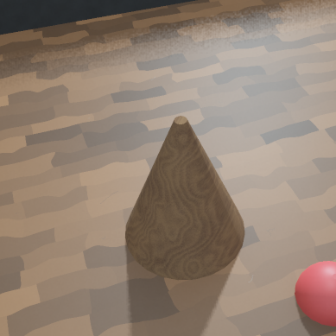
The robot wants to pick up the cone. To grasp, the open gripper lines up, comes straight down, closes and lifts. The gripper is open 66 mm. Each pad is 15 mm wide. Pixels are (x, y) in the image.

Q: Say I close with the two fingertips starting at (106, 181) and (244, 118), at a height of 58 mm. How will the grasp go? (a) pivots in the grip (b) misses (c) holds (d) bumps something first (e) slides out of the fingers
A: c
